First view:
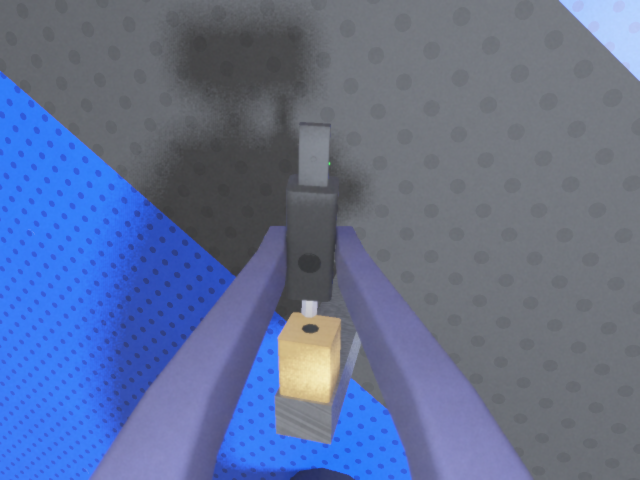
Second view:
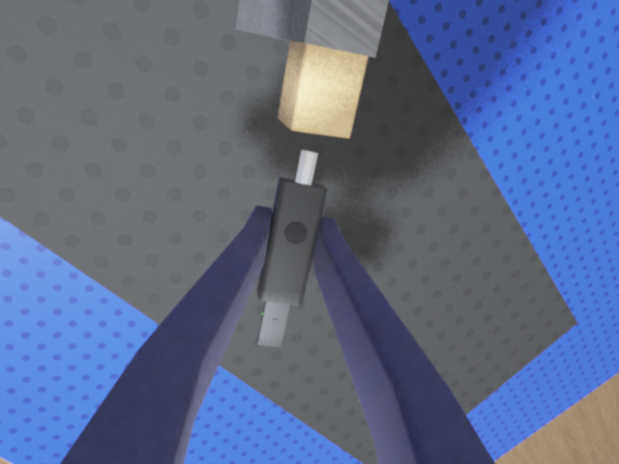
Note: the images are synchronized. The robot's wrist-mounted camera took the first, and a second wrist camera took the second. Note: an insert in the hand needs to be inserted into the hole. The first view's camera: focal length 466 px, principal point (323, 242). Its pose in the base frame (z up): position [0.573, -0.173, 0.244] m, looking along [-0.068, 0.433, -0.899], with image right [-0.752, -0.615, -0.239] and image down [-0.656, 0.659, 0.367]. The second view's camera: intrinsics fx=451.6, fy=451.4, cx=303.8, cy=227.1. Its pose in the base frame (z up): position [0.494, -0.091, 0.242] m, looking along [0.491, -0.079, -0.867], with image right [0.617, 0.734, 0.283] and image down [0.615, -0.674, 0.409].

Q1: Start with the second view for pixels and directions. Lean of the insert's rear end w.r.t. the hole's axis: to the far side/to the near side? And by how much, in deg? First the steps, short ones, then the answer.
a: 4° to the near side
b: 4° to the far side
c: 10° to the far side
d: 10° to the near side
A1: Tip at (309, 151)
50 mm back along its center line: (278, 299)
If it were straight, that would be at (282, 288)
The difference has a component of 13.6 px to the near side
At about 1.49 px/mm, that's 13.6 / 1.49 = 9.1 mm
Its rear end leans asin(9.1 / 50) = 10° that way, so its tip points to the far side
Answer: d
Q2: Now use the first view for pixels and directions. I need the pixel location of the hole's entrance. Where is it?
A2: (310, 328)
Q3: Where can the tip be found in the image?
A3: (309, 312)
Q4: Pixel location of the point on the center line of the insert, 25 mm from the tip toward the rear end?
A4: (311, 252)
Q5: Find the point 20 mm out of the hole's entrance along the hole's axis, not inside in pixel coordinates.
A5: (310, 277)
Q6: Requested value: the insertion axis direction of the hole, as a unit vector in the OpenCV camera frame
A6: [-0.01, 0.92, 0.38]
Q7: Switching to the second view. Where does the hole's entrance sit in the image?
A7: (312, 127)
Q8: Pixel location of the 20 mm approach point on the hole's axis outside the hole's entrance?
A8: (300, 188)
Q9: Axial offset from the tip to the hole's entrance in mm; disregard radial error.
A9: 7.2 mm
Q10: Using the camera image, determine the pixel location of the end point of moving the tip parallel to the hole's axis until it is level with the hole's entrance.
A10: (313, 128)
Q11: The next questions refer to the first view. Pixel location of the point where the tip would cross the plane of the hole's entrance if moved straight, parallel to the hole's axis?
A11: (309, 330)
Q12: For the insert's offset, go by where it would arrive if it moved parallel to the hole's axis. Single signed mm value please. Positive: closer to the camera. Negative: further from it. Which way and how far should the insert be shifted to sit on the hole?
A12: -1.1
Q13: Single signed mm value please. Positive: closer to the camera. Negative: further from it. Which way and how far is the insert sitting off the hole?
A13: 1.1
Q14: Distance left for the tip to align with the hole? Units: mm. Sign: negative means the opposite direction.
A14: -0.3
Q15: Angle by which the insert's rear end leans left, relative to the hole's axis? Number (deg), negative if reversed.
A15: -1
